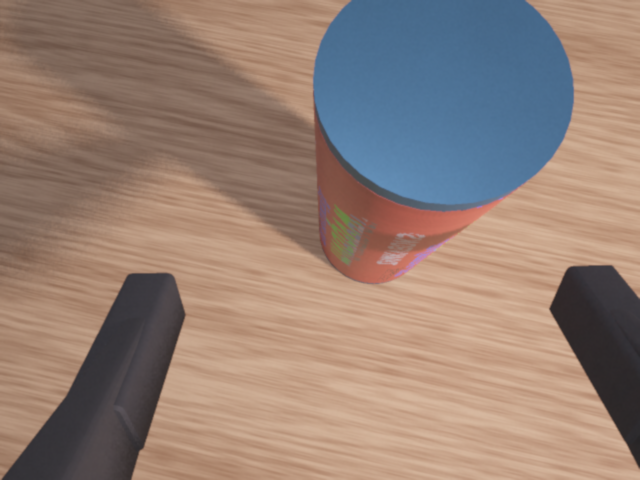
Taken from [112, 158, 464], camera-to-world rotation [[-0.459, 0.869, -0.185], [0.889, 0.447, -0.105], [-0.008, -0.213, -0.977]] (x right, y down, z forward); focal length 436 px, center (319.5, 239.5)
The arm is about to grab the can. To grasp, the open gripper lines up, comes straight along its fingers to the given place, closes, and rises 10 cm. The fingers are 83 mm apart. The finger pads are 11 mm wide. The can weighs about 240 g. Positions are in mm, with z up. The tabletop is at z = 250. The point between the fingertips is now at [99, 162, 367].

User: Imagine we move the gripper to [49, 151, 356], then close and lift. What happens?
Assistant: It's held firmly, and lifts cleanly.
